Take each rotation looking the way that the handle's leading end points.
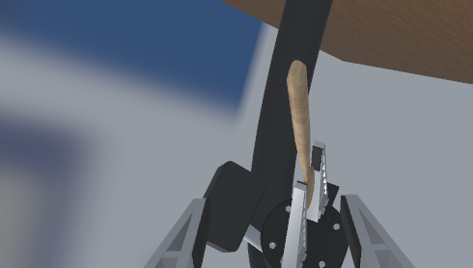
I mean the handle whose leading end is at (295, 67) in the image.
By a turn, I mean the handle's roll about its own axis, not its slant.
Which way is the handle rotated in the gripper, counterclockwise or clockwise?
Clockwise
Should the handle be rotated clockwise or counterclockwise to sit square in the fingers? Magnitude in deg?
8 degrees counterclockwise
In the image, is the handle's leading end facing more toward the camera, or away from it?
Toward
